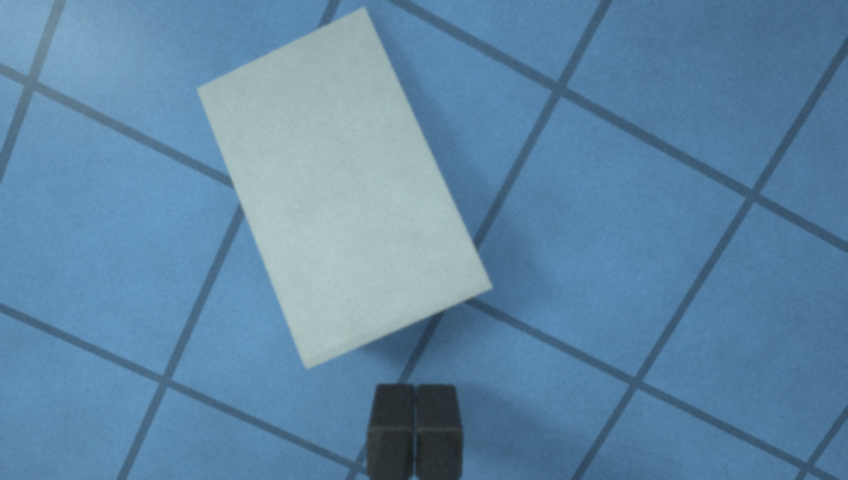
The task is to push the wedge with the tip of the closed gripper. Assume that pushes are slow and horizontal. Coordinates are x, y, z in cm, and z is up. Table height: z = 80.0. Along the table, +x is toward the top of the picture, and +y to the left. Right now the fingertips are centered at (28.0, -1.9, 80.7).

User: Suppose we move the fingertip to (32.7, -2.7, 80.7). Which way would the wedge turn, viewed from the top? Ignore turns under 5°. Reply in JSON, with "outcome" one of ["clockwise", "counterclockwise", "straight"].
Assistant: {"outcome": "counterclockwise"}

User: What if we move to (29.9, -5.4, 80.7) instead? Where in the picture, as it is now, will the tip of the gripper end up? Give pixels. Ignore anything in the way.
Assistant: (560, 330)

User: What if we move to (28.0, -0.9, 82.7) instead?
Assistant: (361, 459)

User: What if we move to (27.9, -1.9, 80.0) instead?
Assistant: (415, 393)
